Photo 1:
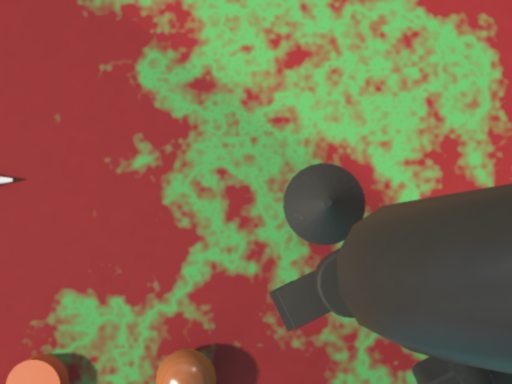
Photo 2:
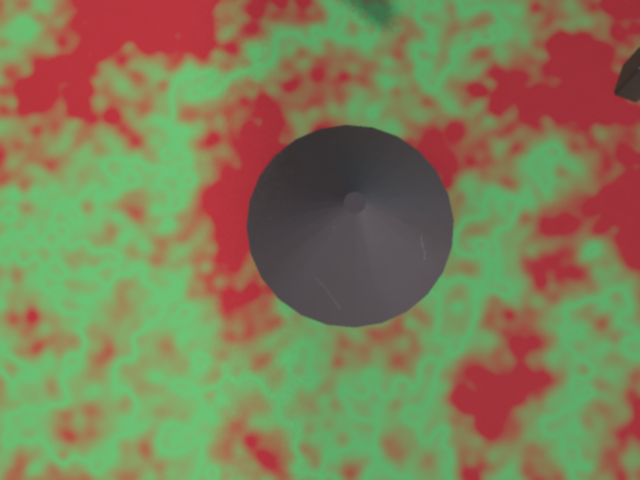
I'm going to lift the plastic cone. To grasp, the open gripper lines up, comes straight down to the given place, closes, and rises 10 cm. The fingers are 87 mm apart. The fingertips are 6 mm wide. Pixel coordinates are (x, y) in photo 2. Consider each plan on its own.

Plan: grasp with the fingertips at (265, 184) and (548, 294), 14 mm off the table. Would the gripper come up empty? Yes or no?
Yes

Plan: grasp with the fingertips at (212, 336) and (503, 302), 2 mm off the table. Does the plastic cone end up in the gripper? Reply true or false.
false

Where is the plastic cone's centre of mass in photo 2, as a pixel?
(351, 218)
